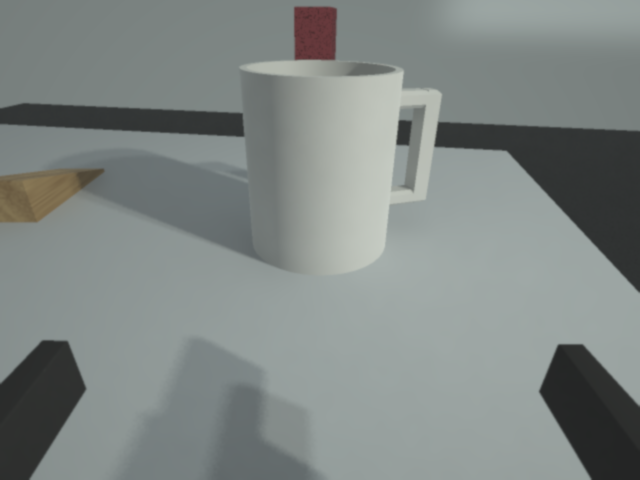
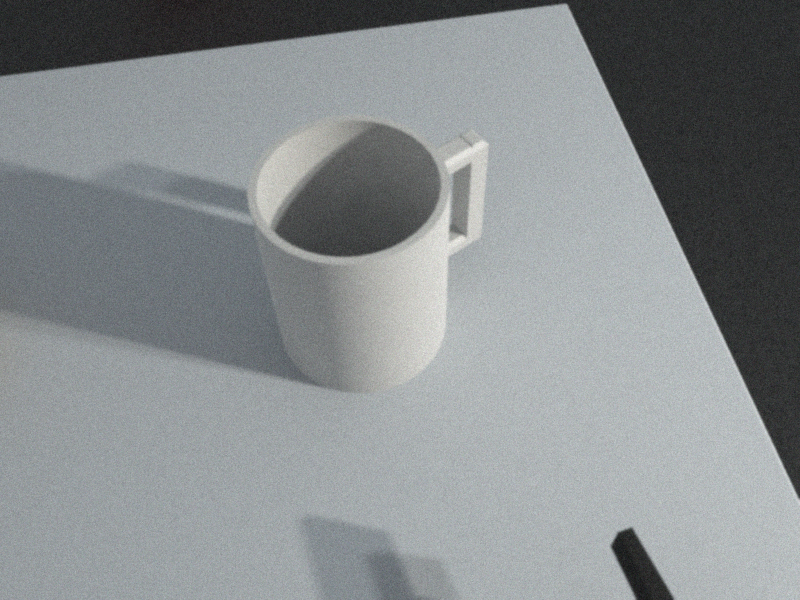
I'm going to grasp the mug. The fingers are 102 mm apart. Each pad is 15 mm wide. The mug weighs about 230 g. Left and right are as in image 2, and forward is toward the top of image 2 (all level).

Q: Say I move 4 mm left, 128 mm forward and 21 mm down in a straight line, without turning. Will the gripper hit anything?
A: Yes
